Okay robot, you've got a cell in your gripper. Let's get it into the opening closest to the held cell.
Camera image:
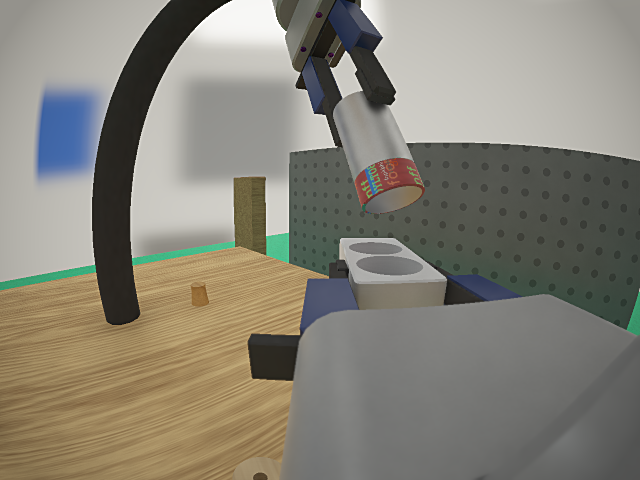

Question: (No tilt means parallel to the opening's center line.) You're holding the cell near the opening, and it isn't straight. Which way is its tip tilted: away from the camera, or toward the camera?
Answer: toward

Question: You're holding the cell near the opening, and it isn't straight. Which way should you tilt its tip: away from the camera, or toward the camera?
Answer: away

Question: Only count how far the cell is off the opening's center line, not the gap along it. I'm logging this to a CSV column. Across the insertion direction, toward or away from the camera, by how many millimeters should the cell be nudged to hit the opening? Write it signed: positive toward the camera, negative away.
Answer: -4

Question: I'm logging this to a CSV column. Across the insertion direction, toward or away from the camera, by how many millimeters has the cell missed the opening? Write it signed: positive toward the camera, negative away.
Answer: 4

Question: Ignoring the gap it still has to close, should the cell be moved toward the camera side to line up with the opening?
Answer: No

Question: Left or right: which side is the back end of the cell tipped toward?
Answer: Left

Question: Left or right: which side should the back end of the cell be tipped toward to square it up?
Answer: Right
